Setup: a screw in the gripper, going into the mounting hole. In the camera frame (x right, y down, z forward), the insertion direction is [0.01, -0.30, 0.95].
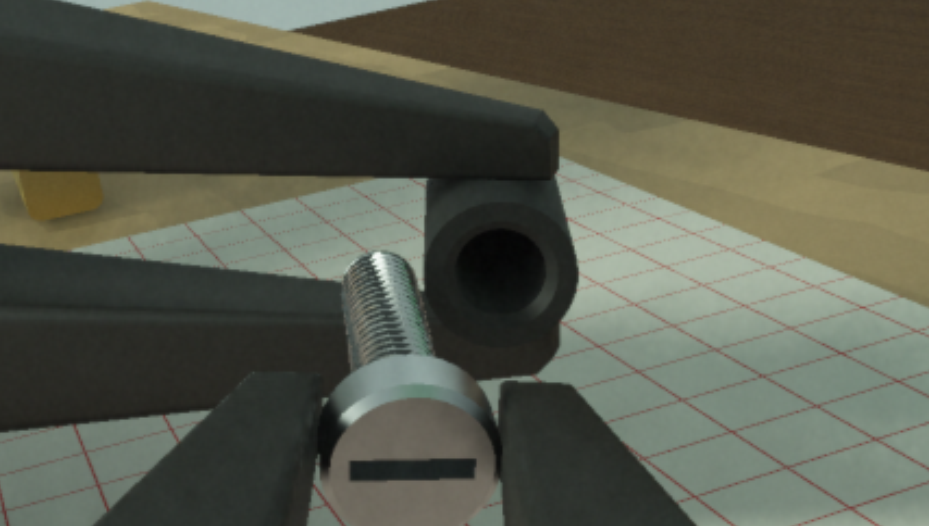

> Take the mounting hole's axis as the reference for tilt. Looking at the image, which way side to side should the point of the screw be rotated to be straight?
Right
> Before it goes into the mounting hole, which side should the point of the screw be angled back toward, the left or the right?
It should be angled back toward the right.
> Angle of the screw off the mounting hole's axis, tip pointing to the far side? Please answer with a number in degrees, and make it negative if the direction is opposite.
-6
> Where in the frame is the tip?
[378, 283]
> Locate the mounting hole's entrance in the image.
[500, 275]
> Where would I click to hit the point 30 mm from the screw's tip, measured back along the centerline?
[407, 438]
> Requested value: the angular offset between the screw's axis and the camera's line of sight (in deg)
26 deg
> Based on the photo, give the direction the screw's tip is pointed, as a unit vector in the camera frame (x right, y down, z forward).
[-0.10, -0.39, 0.91]
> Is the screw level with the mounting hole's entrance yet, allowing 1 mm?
Yes
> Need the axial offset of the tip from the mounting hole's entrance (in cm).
0.08 cm
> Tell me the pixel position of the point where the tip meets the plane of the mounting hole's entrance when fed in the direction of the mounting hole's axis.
[378, 281]
